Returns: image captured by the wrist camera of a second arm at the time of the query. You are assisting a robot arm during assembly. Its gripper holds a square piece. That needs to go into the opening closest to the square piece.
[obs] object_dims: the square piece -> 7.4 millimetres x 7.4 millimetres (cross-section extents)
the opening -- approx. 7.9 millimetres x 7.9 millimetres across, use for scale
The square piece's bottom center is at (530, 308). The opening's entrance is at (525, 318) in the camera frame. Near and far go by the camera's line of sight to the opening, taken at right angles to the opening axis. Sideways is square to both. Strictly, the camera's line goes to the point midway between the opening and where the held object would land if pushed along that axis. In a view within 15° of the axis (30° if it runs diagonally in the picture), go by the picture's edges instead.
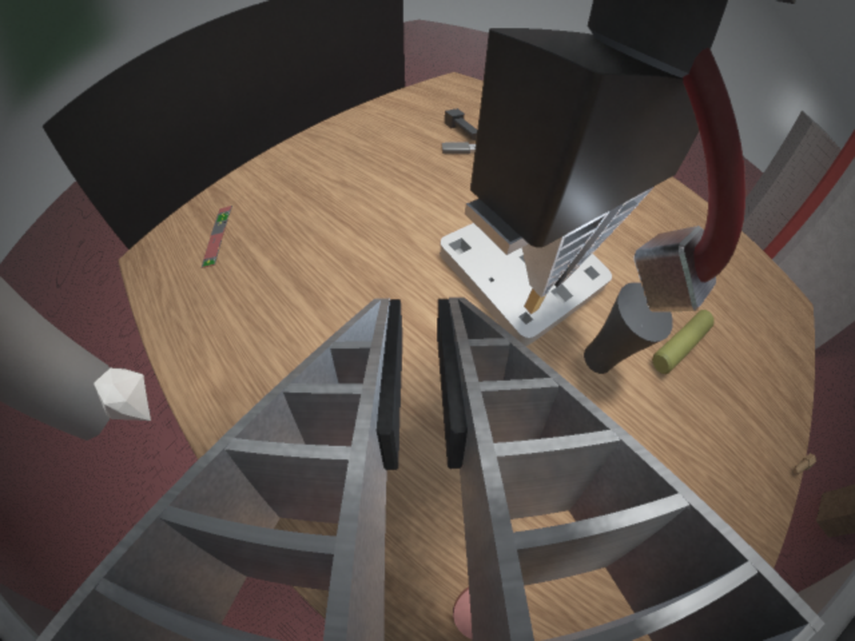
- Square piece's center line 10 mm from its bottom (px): (535, 300)
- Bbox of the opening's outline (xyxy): [518, 311, 533, 325]
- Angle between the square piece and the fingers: 0 deg
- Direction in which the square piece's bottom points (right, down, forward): [-0.01, 0.49, 0.87]
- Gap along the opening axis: 13.0 mm
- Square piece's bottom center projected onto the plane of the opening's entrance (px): (525, 318)

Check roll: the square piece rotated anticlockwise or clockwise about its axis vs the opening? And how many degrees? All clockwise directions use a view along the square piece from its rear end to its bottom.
Unclear from this view: somewhere between 15 deg clockwise and 20 deg anticlockwise. A closer look or another angle would help.

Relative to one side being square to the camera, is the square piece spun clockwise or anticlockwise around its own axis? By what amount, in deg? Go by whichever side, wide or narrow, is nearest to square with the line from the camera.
Hard to tell from this view: probably between 38 deg clockwise and 3 deg clockwise. A closer look or another angle would help.
